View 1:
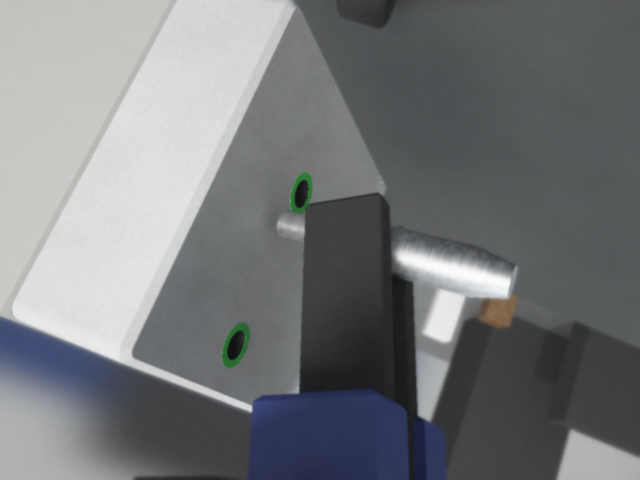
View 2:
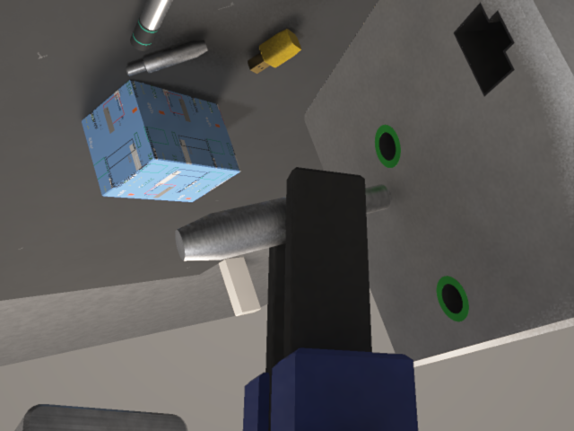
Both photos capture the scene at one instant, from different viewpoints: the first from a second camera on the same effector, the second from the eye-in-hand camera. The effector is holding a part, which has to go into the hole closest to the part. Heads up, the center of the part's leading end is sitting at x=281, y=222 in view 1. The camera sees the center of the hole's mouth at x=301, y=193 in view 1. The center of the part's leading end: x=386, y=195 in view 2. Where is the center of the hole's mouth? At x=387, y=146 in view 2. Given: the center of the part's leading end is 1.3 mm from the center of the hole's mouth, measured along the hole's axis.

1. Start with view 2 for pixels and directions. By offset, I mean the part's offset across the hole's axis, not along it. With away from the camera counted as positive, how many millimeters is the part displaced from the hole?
2.4 mm
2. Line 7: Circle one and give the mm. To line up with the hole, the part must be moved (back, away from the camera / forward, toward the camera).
Forward, toward the camera, 2.4 mm
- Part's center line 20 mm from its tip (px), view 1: x=372, y=245
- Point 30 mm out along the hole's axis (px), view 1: x=435, y=225
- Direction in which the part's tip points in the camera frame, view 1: [-0.88, -0.24, 0.40]
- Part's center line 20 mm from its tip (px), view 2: x=304, y=215
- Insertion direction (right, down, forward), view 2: [0.89, -0.21, 0.40]
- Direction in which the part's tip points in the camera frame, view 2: [0.89, -0.21, 0.40]
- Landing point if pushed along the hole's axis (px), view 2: x=391, y=194
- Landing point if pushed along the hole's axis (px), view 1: x=275, y=220
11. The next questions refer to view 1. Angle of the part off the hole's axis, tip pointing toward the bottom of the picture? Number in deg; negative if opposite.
0
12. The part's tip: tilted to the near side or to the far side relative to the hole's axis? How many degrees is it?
0 degrees
